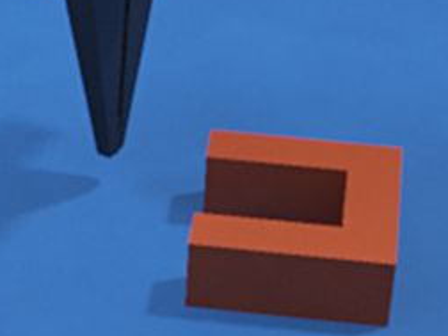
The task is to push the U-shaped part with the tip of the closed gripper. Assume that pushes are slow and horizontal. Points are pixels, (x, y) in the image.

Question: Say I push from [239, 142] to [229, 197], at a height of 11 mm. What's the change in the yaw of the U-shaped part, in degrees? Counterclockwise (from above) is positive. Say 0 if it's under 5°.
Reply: 21
